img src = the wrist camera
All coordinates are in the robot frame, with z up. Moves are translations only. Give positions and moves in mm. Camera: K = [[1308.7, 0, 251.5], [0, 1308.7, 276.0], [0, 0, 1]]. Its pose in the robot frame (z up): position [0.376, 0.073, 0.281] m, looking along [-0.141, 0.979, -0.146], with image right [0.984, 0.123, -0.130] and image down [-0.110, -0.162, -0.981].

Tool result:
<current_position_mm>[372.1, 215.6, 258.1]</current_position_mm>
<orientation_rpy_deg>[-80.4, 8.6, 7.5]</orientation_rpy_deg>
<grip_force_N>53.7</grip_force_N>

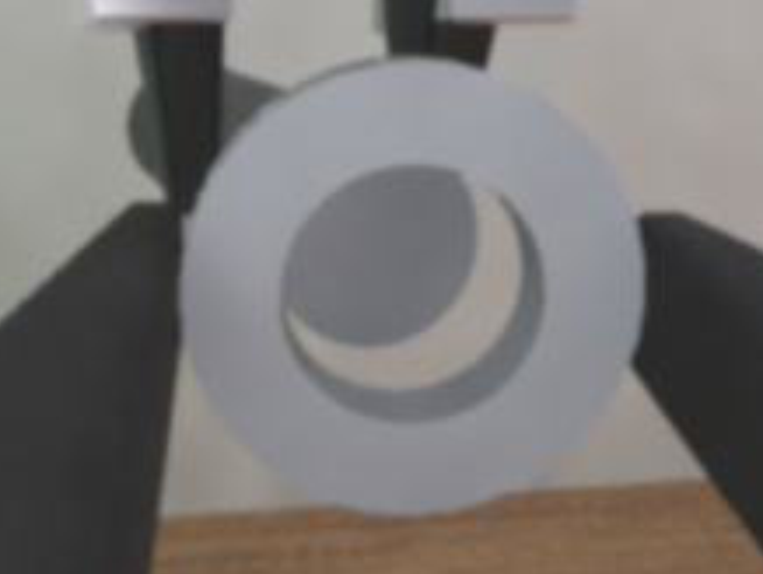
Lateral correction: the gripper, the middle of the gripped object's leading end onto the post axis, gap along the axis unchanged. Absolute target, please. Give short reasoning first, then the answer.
Now at [372.1, 215.6, 258.1]
Move by [0.0, -0.2, 1.9]
x: 372.1 + 0.0 = 372.1
y: 215.6 - 0.2 = 215.4
z: 258.1 + 1.9 = 260.0
Final answer: [372.1, 215.4, 260.0]
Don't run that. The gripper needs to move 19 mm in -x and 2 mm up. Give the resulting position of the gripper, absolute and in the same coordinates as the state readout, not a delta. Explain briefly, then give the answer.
Now at [372.1, 215.6, 258.1]
Move by [-19.0, 0.0, 2.0]
x: 372.1 - 19.0 = 353.1
y: 215.6 + 0.0 = 215.6
z: 258.1 + 2.0 = 260.1
Final answer: [353.1, 215.6, 260.1]
